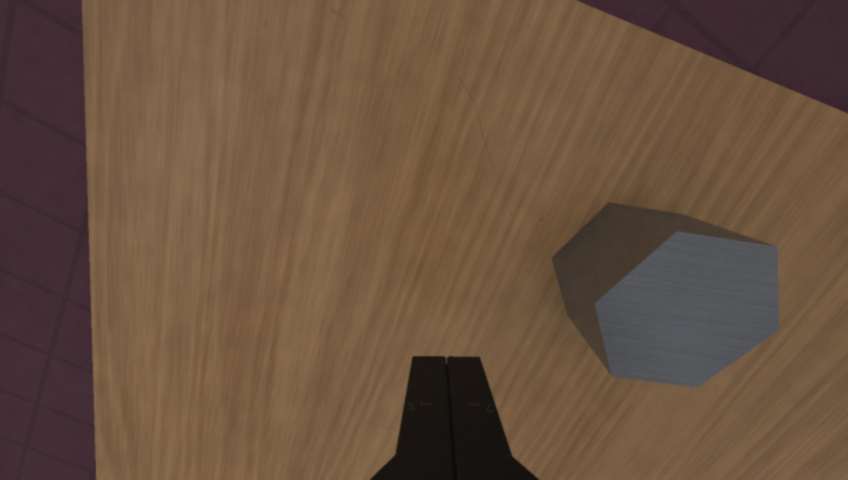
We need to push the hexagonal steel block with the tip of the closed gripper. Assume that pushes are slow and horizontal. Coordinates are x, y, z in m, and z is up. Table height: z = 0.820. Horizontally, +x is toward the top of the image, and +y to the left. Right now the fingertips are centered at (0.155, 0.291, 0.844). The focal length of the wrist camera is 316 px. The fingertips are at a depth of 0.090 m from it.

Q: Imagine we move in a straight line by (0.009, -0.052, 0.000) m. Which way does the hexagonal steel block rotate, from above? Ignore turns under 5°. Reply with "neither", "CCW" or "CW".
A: CCW

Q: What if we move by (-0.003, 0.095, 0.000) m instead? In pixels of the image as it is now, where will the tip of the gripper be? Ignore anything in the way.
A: (118, 379)
